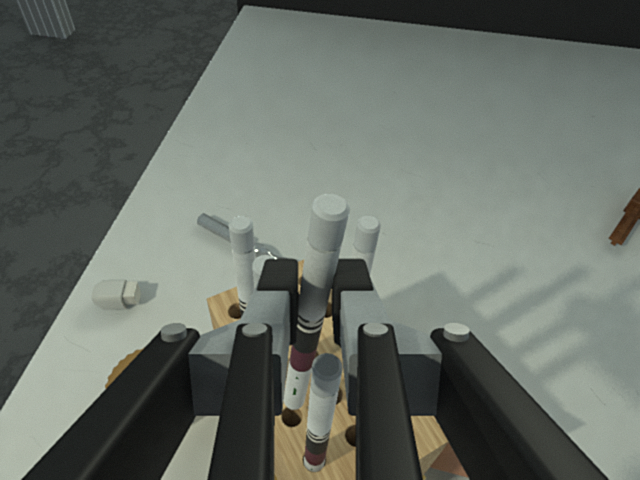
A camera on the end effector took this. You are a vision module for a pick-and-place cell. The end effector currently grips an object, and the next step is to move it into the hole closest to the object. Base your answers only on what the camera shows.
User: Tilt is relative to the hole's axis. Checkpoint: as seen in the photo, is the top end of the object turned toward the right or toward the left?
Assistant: right
